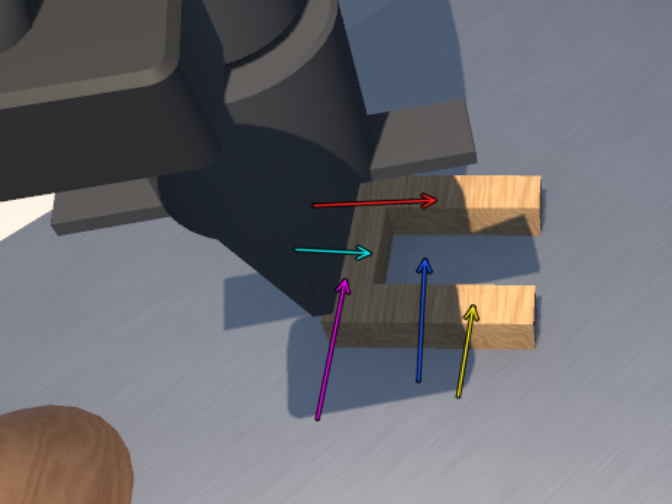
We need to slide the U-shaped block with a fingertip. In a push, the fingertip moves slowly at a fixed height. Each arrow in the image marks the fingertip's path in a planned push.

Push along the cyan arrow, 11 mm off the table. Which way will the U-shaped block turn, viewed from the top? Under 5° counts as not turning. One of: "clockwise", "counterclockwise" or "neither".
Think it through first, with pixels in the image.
The push goes from (295, 249) to (369, 253).
In the image, it goes mostly right.
The center of mass is at (424, 258).
The push's line passes through the center of mass.
Pushing right, through the center of mass, slides it with almost no turn.
Answer: neither
